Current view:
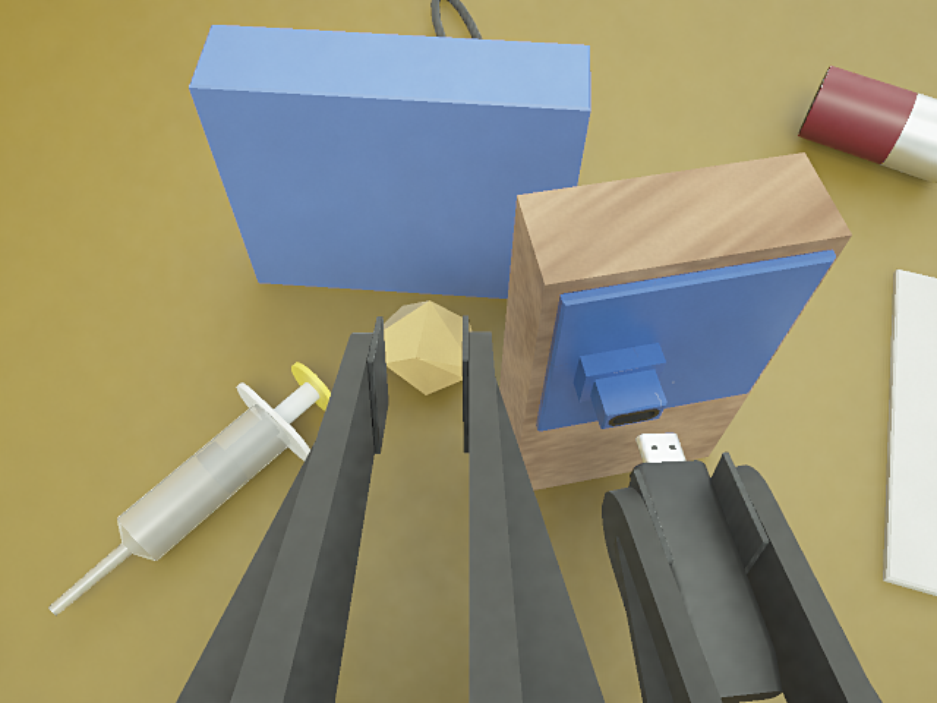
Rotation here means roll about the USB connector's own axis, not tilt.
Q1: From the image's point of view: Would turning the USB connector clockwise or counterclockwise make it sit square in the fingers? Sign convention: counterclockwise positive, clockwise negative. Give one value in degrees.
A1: 9.6
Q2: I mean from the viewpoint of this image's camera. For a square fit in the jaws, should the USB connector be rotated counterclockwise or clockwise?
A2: Counterclockwise
